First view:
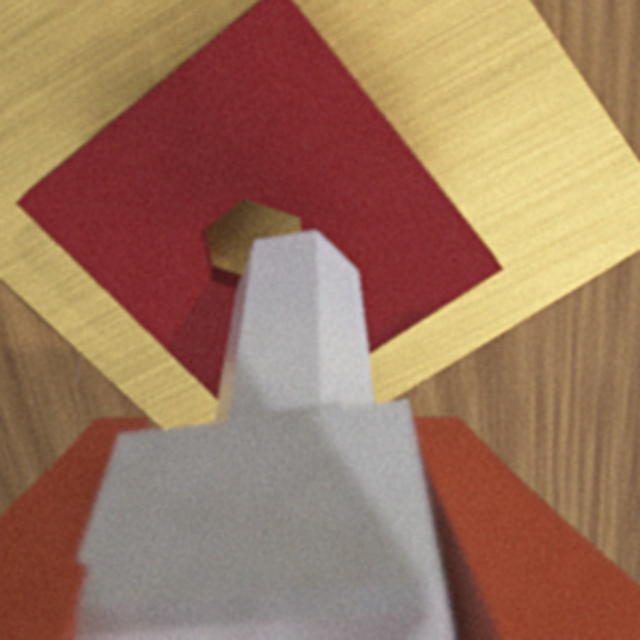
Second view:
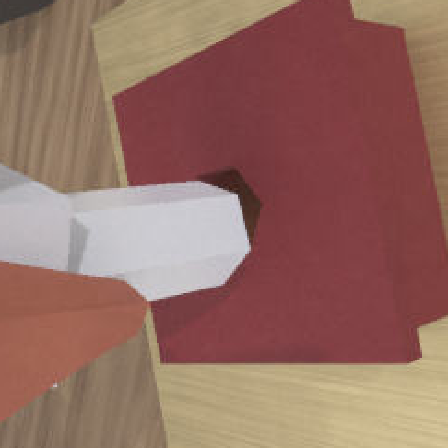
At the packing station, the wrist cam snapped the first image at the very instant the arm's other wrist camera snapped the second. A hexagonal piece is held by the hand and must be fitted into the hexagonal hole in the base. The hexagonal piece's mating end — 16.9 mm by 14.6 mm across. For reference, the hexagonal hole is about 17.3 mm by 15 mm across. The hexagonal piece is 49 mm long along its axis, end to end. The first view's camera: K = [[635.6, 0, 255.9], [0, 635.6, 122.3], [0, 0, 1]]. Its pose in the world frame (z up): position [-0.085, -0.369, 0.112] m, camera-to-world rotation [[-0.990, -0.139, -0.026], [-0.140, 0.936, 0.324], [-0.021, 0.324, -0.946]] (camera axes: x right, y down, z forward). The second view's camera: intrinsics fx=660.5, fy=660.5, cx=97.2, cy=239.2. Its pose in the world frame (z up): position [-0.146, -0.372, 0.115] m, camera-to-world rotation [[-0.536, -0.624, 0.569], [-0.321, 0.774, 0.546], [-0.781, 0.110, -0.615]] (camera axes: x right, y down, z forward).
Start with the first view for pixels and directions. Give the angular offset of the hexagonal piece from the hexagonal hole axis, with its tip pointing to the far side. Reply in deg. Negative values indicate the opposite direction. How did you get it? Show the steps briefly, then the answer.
If it were straight, the hexagonal piece would be seen about 33° from end-on
It's seen about 35° from end-on
Its back end leans 35 - 33 = 2° to the far side, so its tip points to the near side
So: -2
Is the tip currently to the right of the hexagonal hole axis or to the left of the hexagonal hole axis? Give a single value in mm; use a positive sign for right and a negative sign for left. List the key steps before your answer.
Tip at (296, 281), hexagonal hole at (254, 250)
Gap along the axis ≈ 9.5 mm
Pushed straight in, it lands at (294, 245)
Its miss has a component of 40.0 px right
Scale that way ≈ 6.62 px/mm
Offset = 40.0 / 6.62 = 6.0 mm
So: 6.0
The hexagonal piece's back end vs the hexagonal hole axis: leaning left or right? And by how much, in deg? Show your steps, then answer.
Tip at (296, 281)
30 mm back along its center line: (291, 473)
If it were straight, that would be at (309, 463)
The difference has a component of 18.1 px left
At about 10.83 px/mm, that's 18.1 / 10.83 = 1.7 mm
Its back end leans asin(1.7 / 30) = 3° that way, so its tip points right
So: Left, 3 degrees
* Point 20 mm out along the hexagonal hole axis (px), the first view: (250, 334)
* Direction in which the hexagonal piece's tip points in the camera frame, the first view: [0.08, -0.36, 0.93]
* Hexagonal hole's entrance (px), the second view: (222, 213)
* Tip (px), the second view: (210, 232)
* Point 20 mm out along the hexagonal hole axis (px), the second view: (136, 224)
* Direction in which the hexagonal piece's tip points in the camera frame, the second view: [0.82, -0.12, 0.56]
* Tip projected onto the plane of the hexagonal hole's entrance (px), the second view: (249, 226)
